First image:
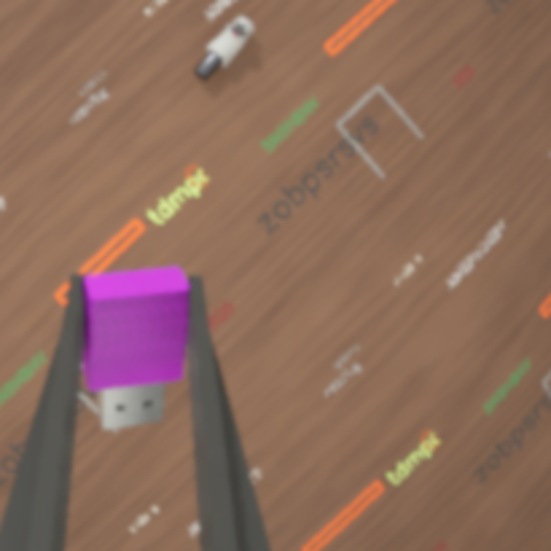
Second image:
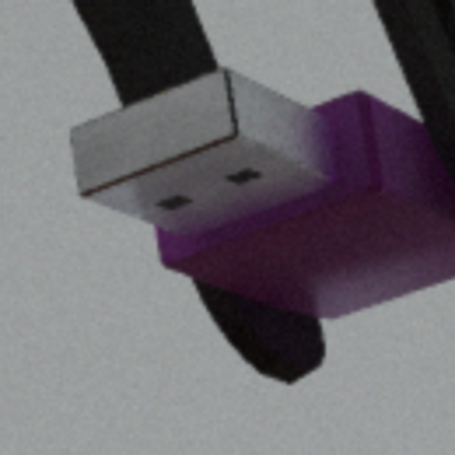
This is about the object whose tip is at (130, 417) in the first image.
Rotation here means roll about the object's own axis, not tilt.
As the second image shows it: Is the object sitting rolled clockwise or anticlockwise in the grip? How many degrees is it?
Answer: 13.2° clockwise

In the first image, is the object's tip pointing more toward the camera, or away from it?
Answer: Away
